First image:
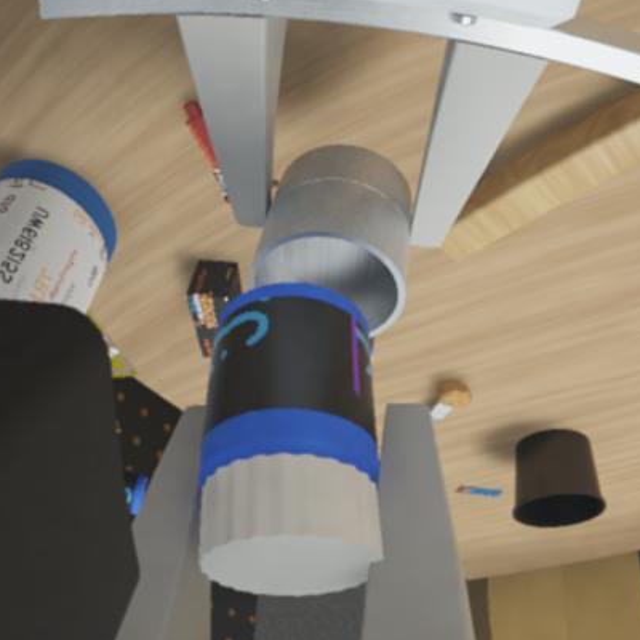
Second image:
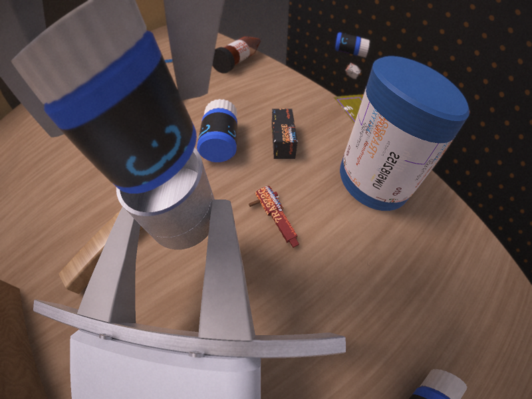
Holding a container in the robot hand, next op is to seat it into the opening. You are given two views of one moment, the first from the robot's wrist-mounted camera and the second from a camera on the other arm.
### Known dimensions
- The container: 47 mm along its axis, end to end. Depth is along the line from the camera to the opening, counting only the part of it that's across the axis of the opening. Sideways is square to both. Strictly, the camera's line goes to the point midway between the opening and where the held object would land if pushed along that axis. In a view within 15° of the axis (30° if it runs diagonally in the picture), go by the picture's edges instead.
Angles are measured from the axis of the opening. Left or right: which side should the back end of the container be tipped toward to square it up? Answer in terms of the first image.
Left

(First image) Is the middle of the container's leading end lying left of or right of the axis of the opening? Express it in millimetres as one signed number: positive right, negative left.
-5.1

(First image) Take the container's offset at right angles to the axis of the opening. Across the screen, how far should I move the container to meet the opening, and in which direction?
5.1 mm to the right

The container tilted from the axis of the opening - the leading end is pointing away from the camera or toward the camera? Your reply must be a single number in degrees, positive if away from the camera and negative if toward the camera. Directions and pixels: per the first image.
3

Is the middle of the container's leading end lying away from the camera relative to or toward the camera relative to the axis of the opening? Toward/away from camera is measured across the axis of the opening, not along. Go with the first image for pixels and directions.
toward

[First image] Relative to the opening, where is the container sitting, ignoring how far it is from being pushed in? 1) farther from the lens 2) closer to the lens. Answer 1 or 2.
2
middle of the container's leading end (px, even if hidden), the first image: (292,330)
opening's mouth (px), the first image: (325,292)
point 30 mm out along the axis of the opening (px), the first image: (306,415)
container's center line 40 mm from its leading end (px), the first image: (290,528)
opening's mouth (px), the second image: (157,173)
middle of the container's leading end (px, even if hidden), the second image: (153,154)
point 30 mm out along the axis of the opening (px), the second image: (122,107)
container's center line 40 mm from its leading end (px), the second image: (79,40)
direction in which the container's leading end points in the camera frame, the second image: [0.12, 0.48, 0.87]
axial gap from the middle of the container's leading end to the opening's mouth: 13.5 mm
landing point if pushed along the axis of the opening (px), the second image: (167,180)
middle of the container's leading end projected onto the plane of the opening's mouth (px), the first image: (303,280)

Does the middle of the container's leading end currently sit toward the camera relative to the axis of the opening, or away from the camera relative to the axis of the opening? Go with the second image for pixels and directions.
toward
